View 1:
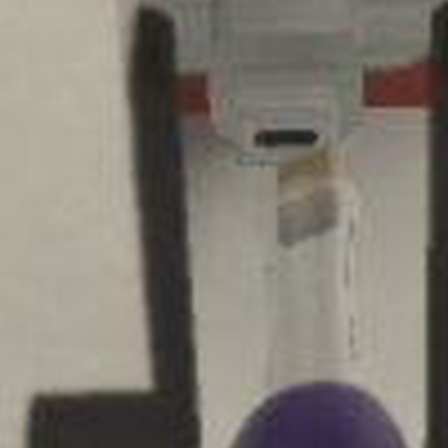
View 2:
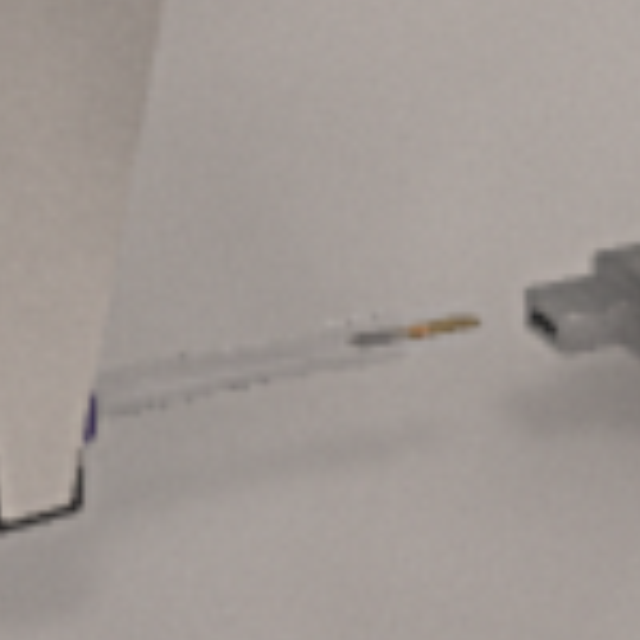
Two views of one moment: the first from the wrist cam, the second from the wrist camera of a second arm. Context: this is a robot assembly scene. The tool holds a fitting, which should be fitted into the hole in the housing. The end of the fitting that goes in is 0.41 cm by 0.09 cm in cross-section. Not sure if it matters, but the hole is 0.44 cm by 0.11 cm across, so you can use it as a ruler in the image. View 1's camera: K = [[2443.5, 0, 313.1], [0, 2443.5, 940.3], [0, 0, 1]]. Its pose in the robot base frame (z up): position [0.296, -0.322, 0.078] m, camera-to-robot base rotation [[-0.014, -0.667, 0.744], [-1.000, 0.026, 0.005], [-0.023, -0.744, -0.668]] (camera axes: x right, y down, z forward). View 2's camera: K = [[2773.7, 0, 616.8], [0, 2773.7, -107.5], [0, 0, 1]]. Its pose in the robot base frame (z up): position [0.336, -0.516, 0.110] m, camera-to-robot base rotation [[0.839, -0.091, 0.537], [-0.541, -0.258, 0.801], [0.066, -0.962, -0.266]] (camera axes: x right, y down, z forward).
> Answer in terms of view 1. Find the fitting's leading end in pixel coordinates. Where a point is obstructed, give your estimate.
[306, 160]

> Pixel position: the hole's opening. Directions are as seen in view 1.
[286, 139]

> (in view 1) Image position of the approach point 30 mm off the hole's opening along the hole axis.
[289, 346]

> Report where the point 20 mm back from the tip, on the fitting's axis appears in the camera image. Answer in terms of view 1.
[310, 301]

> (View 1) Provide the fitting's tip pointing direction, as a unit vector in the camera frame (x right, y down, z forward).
[-0.01, -0.67, 0.74]

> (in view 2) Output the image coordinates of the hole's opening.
[542, 322]

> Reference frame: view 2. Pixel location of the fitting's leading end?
[467, 320]

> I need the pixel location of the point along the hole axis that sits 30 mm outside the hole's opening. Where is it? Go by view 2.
[241, 383]

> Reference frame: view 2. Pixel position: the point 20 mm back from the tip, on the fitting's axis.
[262, 361]

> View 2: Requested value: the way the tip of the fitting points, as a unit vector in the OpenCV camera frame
[0.84, -0.09, 0.54]

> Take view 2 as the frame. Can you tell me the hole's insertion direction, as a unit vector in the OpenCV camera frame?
[0.84, -0.09, 0.54]

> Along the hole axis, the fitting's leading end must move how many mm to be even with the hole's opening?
9 mm

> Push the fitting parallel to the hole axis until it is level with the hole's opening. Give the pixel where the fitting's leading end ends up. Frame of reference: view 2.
[551, 304]

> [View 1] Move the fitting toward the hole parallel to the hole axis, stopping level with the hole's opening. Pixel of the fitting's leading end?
[304, 106]

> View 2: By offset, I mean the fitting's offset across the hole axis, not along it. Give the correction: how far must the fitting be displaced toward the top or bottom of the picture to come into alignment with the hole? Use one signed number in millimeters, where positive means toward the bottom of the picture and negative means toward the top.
+1 mm

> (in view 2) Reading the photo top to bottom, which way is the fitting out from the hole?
Toward the top

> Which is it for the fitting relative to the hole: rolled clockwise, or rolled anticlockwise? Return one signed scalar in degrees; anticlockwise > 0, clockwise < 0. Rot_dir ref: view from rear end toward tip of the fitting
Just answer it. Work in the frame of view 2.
20

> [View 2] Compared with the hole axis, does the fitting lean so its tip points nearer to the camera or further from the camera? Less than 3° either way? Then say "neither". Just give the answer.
neither

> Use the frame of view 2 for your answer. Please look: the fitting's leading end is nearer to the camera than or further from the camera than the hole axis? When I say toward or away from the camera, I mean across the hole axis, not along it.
Nearer

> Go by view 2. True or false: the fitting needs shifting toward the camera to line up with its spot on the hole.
False
